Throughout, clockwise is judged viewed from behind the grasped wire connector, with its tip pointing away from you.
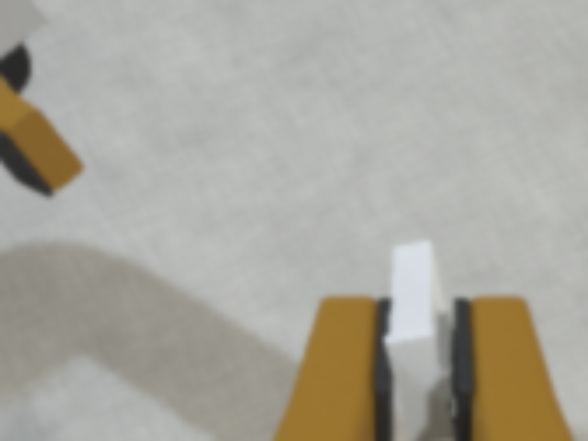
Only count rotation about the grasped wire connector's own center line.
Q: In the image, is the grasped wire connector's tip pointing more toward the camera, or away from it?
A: Away
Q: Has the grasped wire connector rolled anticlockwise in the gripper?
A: Yes
